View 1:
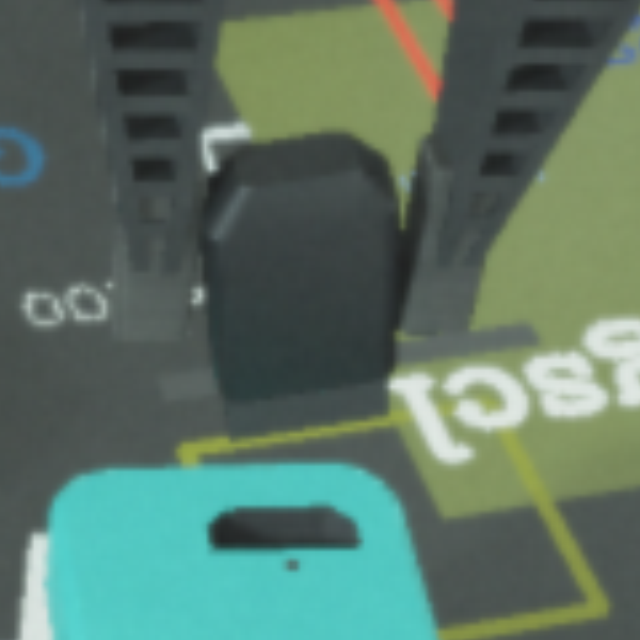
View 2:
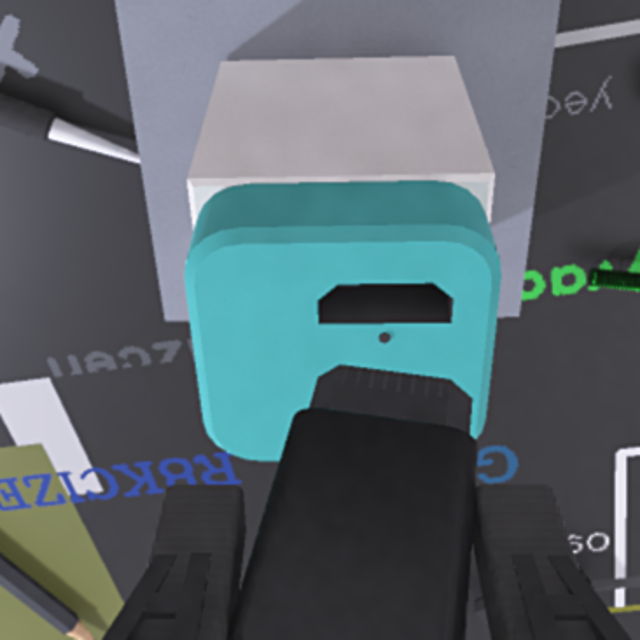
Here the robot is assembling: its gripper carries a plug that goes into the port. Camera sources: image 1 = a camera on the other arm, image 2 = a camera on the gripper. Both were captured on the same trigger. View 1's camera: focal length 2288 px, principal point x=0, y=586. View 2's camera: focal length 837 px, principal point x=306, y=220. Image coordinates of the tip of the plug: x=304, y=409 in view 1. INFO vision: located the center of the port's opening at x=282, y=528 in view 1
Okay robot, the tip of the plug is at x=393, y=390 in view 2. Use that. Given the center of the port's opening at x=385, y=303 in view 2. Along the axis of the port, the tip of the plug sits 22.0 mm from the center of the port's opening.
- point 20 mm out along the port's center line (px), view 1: x=306, y=431
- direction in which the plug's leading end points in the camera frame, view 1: [0.13, 0.58, 0.81]
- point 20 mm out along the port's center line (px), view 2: x=393, y=391
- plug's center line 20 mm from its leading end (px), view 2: x=371, y=512
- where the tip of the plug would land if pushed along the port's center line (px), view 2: x=384, y=293
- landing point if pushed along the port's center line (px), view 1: x=279, y=516

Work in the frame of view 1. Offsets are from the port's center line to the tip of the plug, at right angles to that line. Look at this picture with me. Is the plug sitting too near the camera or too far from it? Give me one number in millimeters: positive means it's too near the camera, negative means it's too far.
-2.0 mm

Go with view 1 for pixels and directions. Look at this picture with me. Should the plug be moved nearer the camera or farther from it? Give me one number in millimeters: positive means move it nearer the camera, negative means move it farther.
+2.0 mm

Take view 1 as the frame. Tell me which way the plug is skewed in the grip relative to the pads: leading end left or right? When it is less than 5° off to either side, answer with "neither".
right

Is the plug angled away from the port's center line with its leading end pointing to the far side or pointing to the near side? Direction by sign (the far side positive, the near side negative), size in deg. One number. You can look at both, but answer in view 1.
6.5

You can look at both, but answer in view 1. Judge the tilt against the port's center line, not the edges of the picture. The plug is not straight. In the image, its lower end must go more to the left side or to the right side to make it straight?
left

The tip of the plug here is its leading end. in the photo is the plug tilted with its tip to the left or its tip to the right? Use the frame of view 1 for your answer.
right
